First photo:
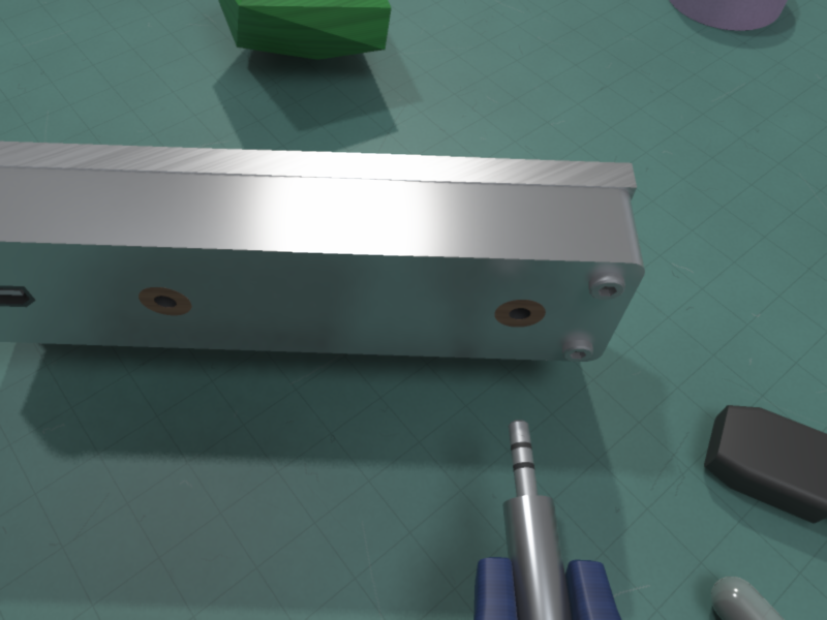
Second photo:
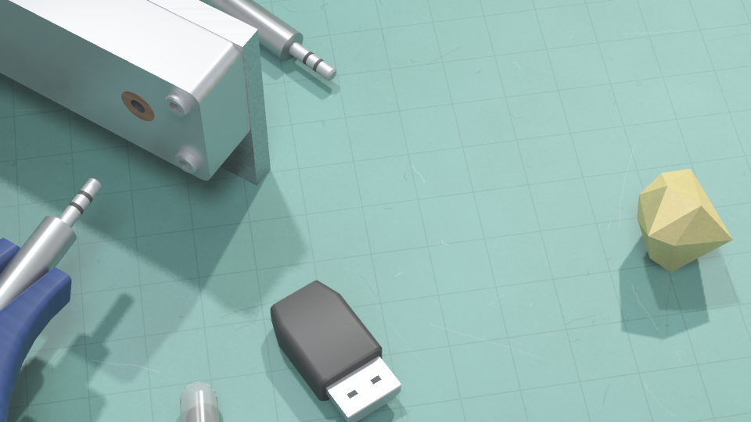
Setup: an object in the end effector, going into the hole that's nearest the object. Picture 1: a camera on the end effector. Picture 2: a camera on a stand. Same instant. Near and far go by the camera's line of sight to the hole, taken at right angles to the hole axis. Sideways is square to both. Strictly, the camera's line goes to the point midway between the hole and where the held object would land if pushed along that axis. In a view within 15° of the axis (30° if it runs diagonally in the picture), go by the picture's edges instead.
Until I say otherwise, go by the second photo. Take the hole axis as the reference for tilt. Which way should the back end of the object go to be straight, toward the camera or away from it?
Away from the camera, by 2°.
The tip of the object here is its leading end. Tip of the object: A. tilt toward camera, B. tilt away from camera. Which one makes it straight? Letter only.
A
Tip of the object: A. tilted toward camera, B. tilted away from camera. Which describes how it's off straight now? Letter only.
B
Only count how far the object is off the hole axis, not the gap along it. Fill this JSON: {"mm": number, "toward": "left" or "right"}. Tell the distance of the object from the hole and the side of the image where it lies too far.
{"mm": 4, "toward": "right"}
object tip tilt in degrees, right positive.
-3
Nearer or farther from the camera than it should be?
farther
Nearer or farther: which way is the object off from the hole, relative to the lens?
Farther
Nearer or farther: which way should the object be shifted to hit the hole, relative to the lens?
Nearer
